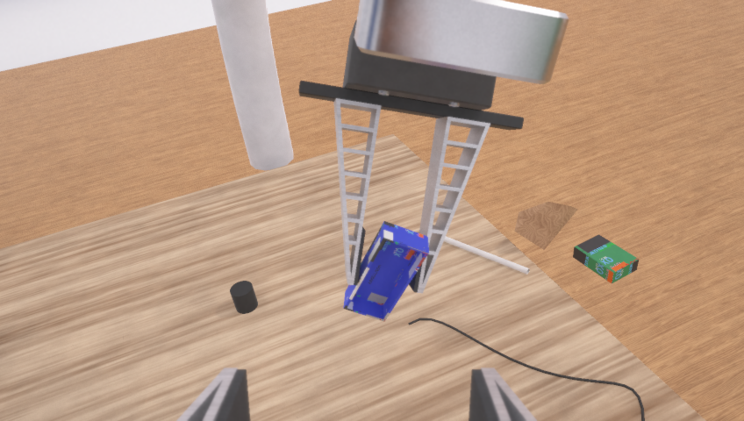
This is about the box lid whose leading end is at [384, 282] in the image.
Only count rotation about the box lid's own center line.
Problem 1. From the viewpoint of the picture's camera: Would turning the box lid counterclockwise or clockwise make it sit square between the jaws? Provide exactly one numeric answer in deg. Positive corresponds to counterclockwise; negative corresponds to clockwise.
12
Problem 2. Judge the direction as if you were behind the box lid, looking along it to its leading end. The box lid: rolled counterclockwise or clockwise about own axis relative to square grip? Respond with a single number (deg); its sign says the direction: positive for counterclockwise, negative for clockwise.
12
